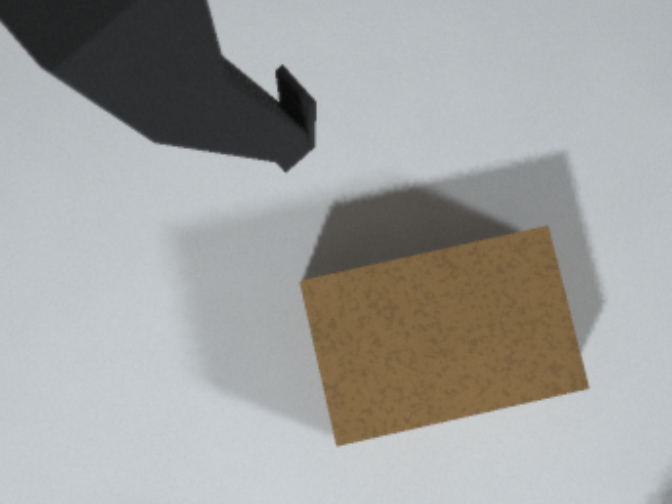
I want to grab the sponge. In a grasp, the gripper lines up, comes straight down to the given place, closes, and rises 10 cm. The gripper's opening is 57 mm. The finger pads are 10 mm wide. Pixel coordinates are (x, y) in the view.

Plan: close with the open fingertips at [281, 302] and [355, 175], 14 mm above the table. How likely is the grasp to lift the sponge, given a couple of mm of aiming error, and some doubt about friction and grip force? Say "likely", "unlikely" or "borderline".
unlikely
